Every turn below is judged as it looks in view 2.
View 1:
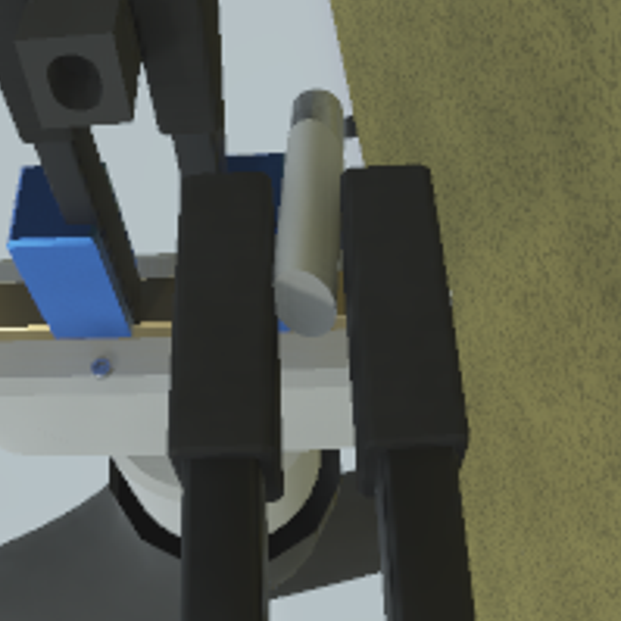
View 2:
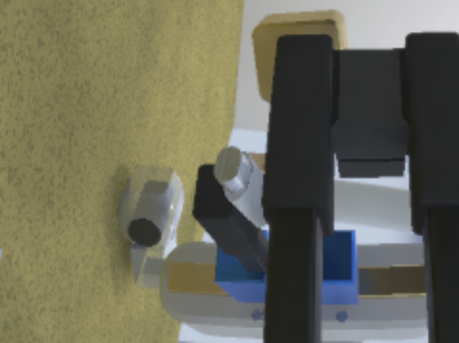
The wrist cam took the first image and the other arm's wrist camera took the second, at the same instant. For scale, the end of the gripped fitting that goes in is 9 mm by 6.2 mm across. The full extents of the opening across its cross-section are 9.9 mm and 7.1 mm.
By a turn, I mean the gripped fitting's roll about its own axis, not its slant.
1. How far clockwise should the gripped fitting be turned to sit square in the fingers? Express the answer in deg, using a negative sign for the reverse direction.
-7.7
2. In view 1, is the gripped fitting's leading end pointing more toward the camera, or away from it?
Away
